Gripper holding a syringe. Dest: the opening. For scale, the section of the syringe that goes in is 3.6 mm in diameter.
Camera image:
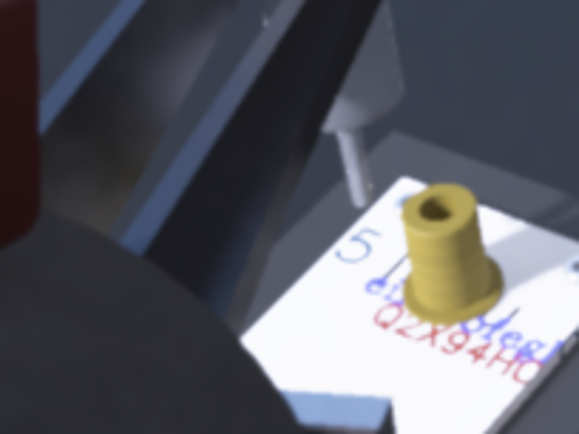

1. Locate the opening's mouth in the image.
[438, 208]
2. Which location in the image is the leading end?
[363, 201]
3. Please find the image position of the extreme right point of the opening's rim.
[458, 204]
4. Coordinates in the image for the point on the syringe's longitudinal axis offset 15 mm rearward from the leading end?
[346, 113]
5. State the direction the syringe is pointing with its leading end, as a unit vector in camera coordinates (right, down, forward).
[0.10, 0.90, 0.42]
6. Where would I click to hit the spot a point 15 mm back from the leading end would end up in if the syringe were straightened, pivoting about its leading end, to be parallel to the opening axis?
[348, 123]
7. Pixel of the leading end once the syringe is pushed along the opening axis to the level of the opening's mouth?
[364, 203]
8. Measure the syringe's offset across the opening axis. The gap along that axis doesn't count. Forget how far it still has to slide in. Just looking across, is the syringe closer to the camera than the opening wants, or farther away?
farther away
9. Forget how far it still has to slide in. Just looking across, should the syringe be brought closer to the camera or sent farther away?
closer
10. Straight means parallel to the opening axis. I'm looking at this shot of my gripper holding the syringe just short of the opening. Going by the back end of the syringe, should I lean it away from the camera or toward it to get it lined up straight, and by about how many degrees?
Toward the camera, 9.7°
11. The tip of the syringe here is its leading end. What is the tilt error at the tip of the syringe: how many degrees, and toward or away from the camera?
9.7° toward the camera
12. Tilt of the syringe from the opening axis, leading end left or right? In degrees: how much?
Right, 0.1 degrees
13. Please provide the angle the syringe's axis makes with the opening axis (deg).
9.7 degrees
